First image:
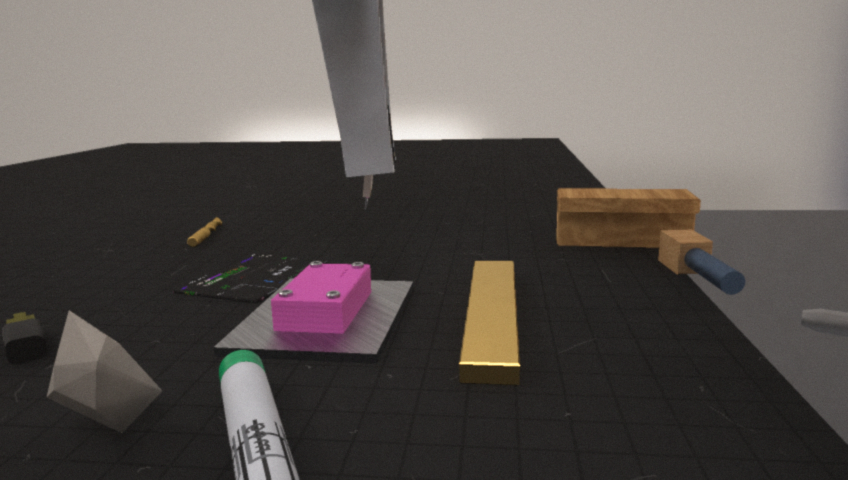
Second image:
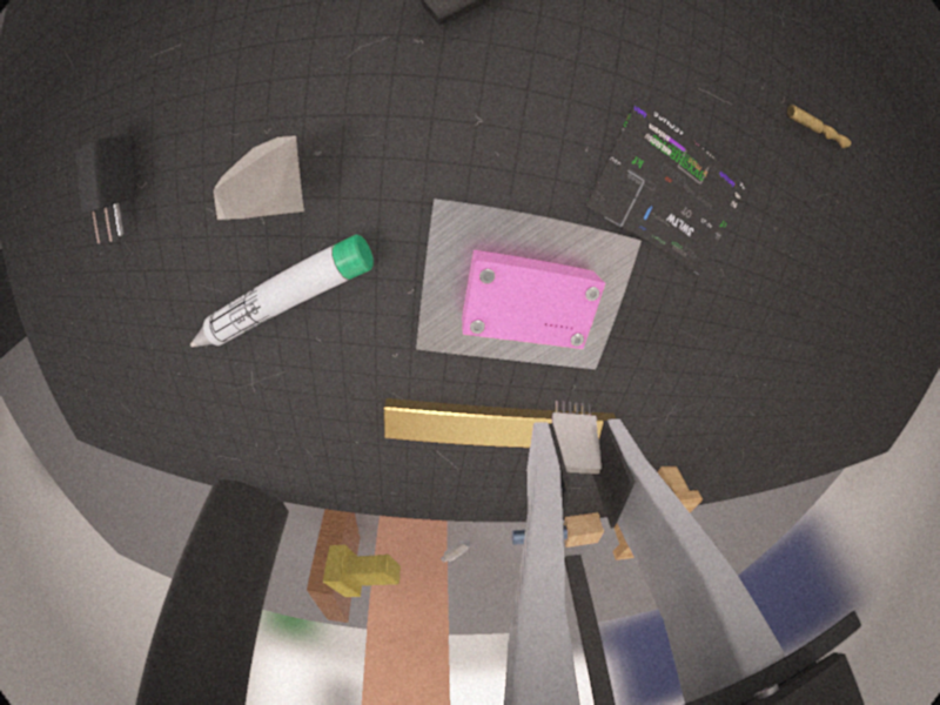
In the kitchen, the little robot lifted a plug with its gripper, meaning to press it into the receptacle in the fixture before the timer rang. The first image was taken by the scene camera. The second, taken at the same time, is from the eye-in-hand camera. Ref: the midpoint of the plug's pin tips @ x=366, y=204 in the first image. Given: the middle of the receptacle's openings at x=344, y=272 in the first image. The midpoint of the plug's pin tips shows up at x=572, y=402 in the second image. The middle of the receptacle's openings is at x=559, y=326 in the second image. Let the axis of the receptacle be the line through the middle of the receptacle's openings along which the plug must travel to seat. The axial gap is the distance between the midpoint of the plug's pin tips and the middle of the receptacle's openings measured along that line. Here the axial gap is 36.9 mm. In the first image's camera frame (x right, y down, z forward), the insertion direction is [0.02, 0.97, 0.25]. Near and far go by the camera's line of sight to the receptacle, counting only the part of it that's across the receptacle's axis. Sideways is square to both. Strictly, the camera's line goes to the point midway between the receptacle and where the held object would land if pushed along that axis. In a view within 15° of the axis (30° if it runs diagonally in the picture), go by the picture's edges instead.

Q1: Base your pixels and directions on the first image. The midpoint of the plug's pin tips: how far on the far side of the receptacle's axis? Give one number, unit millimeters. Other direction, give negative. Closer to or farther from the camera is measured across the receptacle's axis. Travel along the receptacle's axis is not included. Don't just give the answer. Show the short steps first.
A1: The first image: leading end at x=366, y=204, receptacle at x=344, y=272
The second image: leading end at x=572, y=402, receptacle at x=559, y=326
Let g be the gap along the axis, d the offset away from the first image's camera, and s the offset to the right in the first image
s ≈ 13.3 mm
In the first image it looks 34.0 mm out along the axis: 0.95 g + 0.3 d - 0.01 s = 34.0
In the second image it looks -9.0 mm across the axis (right is positive): 0.9 d - 0.44 s = -9.0
Solving: g = 37.0 mm, d = -3.5 mm
Answer: -3.5

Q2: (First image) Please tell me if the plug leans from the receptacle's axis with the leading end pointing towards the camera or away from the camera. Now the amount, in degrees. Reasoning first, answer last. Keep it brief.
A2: If it were straight, the plug would be seen about 79° from end-on
It's seen about 67° from end-on
Its tail end leans 79 - 67 = 12° towards the camera, so its leading end points away from the camera
Answer: Away, 12°

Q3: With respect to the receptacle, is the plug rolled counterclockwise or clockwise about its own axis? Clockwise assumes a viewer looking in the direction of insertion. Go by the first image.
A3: Counterclockwise
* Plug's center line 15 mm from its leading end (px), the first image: x=368, y=176
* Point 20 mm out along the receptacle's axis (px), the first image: x=342, y=236
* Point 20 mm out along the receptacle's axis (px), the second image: x=571, y=349
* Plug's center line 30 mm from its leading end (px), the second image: x=576, y=468
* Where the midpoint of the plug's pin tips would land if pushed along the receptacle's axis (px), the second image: x=551, y=352
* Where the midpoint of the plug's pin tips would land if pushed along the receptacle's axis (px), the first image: x=369, y=273

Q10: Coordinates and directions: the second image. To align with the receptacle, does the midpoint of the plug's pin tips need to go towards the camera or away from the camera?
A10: Towards

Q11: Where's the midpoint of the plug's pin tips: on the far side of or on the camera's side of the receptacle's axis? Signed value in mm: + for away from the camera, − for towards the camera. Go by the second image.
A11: +10.8
